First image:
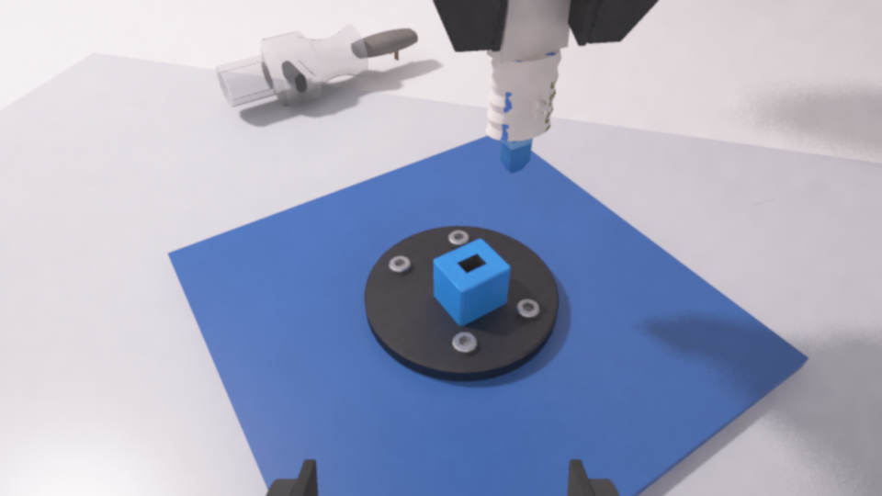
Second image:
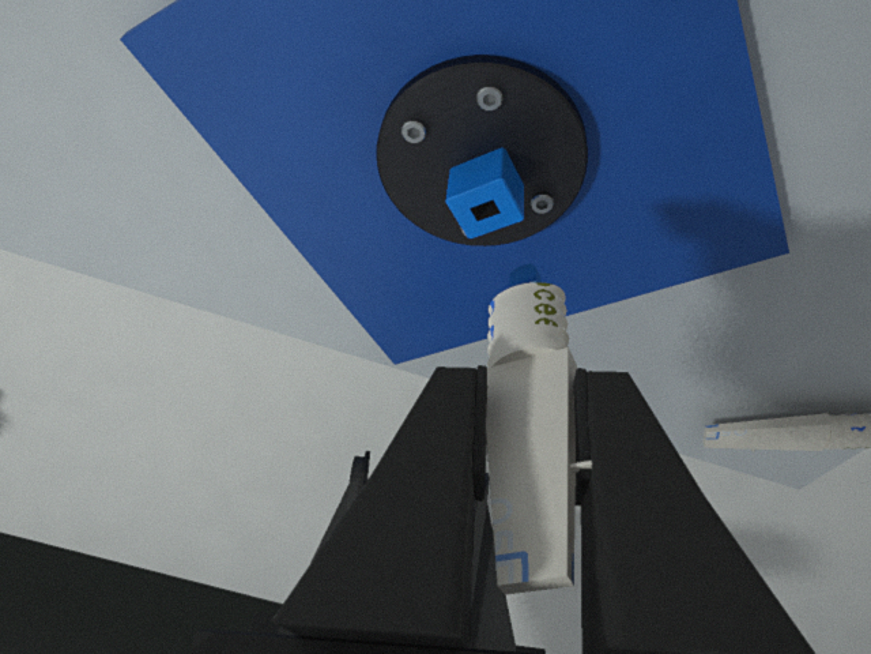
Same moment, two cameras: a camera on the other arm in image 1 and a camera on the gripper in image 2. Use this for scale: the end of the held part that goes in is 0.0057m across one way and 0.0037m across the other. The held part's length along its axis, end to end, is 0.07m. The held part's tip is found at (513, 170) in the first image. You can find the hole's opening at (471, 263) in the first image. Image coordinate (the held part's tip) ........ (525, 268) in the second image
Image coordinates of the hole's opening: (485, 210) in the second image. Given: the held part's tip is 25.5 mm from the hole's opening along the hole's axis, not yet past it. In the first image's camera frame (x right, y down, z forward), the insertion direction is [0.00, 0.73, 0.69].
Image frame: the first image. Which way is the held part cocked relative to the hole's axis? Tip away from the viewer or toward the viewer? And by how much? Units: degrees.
2° toward
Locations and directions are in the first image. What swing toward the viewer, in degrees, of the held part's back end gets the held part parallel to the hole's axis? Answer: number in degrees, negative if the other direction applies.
2
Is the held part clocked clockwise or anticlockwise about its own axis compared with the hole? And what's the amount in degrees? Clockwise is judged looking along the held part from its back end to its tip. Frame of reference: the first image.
2° clockwise
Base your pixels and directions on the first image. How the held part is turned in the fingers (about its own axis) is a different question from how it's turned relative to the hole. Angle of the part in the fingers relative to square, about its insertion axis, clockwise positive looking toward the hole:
-22°
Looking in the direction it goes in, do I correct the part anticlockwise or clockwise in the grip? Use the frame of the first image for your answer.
clockwise
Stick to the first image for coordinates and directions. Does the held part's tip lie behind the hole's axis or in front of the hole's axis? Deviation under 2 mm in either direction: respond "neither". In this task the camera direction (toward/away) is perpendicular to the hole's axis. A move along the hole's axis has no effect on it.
behind
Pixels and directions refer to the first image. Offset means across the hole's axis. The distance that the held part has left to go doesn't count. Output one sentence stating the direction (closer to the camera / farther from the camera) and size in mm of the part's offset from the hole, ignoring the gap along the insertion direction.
The part is 6.4 mm farther from the camera.
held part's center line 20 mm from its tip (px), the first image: (523, 90)
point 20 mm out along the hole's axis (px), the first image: (475, 202)
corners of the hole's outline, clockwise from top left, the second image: (469, 208), (493, 199), (501, 213), (477, 221)
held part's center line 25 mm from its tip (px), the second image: (528, 353)
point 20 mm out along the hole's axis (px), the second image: (481, 264)
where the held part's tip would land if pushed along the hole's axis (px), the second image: (525, 197)
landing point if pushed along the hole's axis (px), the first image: (505, 248)
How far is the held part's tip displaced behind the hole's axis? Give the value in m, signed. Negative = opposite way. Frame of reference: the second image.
-0.0042
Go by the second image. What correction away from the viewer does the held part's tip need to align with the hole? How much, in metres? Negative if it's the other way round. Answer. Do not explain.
0.0042
